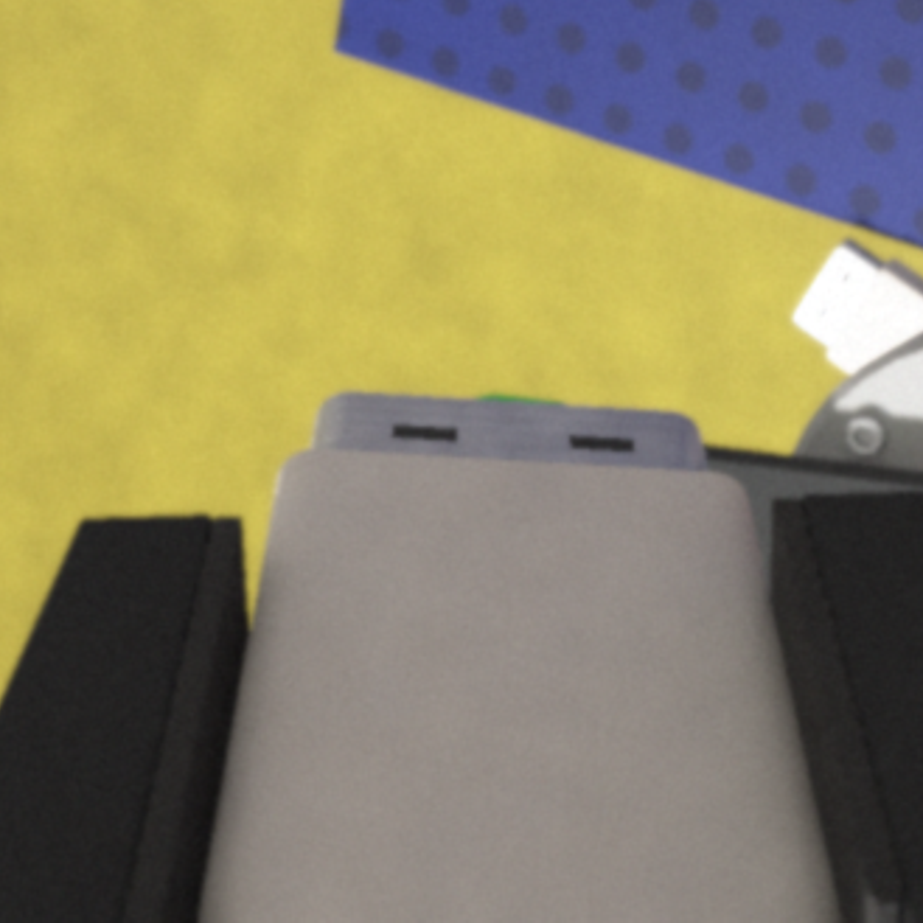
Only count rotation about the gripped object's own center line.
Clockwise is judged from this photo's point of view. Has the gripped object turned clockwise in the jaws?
yes
